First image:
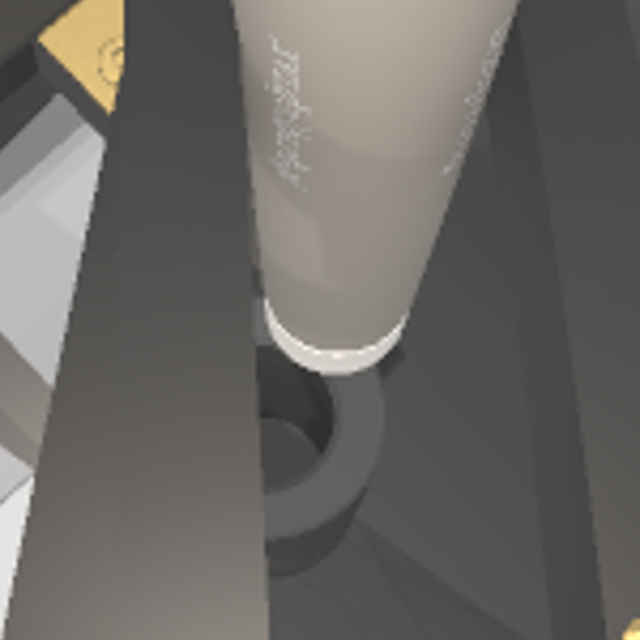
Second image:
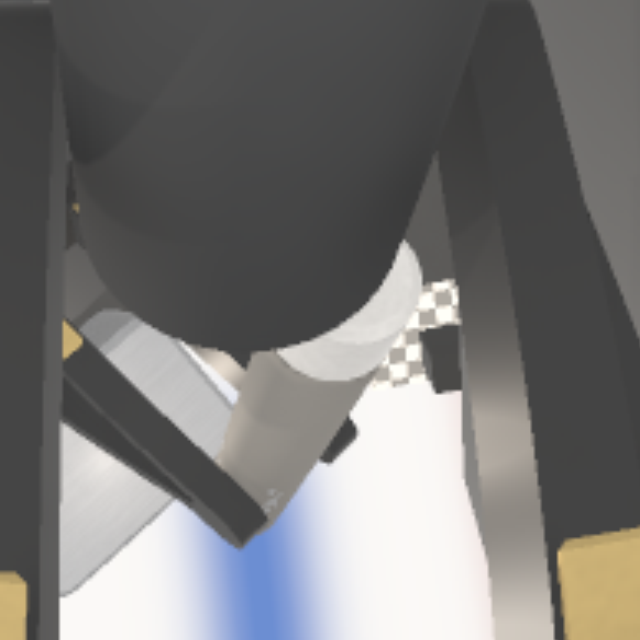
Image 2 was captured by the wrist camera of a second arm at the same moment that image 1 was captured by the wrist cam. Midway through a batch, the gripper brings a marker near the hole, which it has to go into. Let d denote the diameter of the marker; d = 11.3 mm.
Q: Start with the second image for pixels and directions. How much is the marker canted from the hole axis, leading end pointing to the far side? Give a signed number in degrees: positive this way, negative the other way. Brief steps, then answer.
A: Leading end at x=354, y=272
50 mm back along its center line: x=270, y=446
If it were straight, that would be at x=290, y=457
The difference has a component of 6.4 px to the far side
At about 7.83 px/mm, that's 6.4 / 7.83 = 0.8 mm
Its tail end leans asin(0.8 / 50) = 1° that way, so its leading end points to the near side
=> -1
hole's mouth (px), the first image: x=259, y=414
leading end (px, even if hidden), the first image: x=335, y=308
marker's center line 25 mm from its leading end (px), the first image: x=346, y=228
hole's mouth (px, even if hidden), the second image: x=242, y=205
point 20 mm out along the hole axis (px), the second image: x=228, y=322
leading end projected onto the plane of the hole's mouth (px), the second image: x=376, y=205
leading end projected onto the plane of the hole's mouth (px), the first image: x=331, y=337

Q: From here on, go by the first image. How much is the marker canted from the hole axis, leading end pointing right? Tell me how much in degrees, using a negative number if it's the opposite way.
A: +1

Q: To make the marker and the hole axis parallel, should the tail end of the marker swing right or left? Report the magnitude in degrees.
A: right, 1°
